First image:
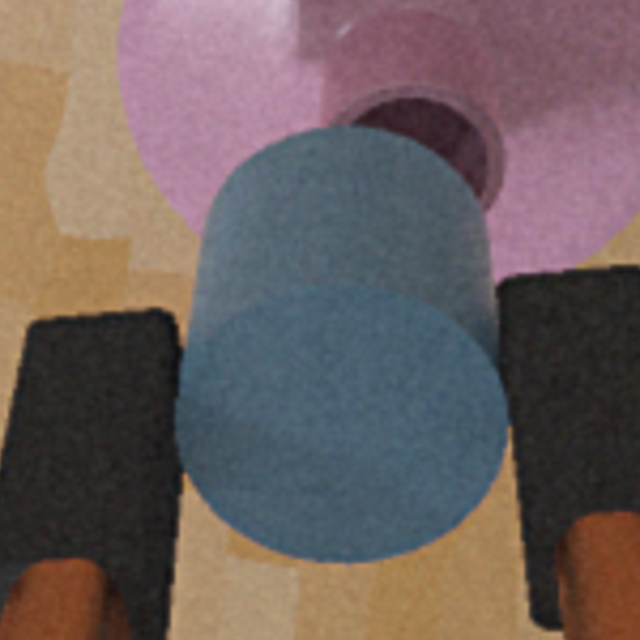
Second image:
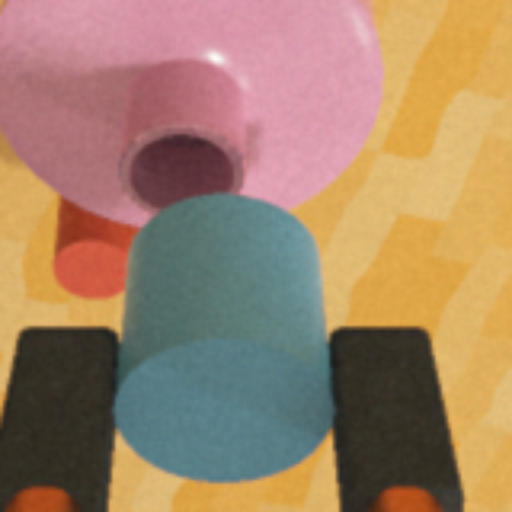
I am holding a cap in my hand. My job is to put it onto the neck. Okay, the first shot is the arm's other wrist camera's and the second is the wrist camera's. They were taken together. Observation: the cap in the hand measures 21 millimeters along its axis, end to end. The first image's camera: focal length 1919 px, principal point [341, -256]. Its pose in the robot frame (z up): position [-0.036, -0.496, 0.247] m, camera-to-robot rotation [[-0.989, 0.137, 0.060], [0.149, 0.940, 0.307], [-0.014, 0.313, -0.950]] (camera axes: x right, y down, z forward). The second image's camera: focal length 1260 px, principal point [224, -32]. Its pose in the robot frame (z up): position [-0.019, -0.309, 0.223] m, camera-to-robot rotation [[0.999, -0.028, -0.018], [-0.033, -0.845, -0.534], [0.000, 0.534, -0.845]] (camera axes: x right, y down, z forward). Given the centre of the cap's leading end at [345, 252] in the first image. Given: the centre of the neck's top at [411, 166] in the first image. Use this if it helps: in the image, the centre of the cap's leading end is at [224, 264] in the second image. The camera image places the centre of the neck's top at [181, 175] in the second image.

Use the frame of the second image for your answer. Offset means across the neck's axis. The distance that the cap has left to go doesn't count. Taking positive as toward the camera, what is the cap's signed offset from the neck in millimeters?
-1.2 mm
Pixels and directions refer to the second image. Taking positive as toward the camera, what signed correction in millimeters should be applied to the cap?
+1.2 mm
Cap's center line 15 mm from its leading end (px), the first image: [342, 375]
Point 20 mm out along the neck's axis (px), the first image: [416, 309]
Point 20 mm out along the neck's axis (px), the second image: [176, 297]
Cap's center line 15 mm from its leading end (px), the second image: [224, 369]
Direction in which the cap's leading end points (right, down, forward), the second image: [0.00, -0.53, 0.85]
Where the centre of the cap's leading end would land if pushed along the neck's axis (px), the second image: [224, 183]
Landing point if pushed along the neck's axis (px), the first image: [347, 159]
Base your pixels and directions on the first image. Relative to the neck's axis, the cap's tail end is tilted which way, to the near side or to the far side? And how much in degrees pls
0°
